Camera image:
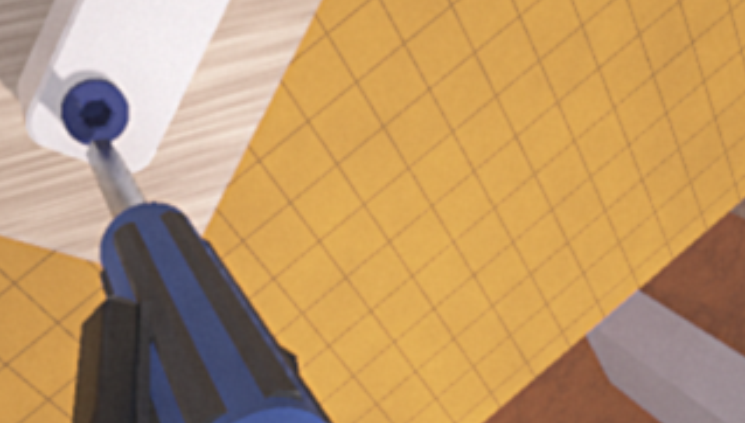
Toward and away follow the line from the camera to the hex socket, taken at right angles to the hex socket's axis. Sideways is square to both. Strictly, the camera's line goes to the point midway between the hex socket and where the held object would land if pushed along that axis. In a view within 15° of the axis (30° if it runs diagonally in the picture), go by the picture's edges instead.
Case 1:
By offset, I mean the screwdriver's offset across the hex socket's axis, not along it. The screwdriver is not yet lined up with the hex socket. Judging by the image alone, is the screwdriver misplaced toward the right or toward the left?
Toward the left
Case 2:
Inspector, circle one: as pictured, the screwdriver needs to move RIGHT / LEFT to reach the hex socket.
Right
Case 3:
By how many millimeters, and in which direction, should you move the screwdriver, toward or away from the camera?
7.6 mm toward the camera
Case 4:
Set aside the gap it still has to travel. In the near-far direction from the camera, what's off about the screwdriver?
It's too far from the camera.
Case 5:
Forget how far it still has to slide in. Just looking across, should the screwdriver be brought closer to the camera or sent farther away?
closer
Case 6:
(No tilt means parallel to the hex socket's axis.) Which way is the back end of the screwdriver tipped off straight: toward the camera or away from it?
The back end is tipped toward the camera.
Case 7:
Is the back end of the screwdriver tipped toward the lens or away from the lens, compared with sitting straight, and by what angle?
Toward the lens, 2°
